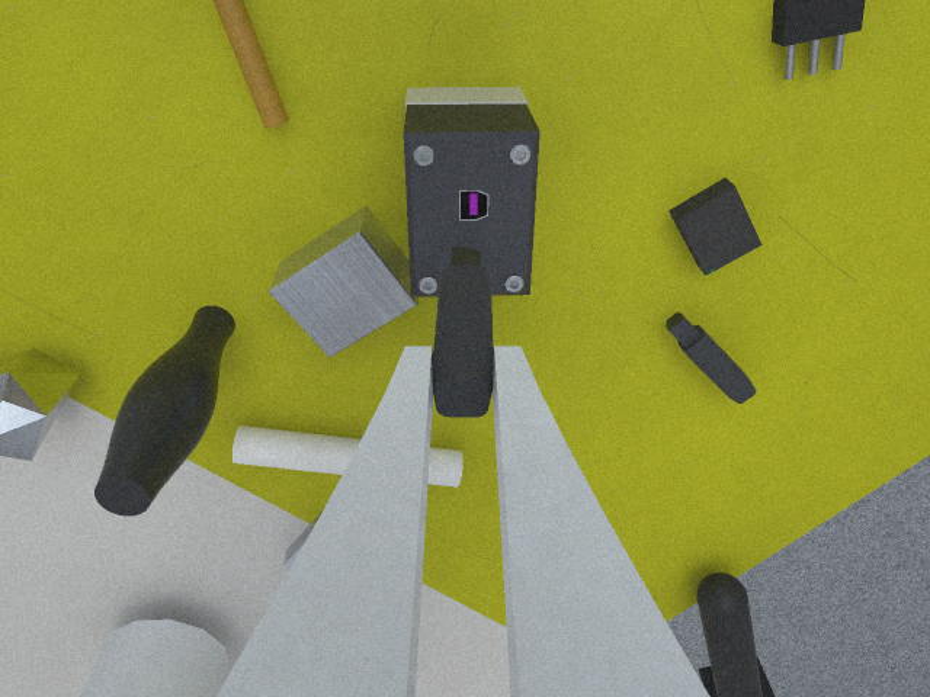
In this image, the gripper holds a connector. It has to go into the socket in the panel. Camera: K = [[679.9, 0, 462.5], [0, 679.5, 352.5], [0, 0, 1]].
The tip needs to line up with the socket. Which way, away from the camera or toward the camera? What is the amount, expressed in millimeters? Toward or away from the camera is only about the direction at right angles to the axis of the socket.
Toward, 2.7 mm
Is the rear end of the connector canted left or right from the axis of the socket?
Left
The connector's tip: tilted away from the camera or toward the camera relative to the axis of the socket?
Toward
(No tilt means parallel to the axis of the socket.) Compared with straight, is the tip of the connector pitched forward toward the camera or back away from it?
The tip is pitched forward toward the camera.
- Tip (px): (466, 260)
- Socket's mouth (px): (473, 205)
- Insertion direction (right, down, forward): [-0.04, -0.54, 0.84]
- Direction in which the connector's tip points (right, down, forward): [0.02, -0.59, 0.80]
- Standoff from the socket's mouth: 30.4 mm
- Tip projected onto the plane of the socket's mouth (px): (461, 215)
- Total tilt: 5 deg
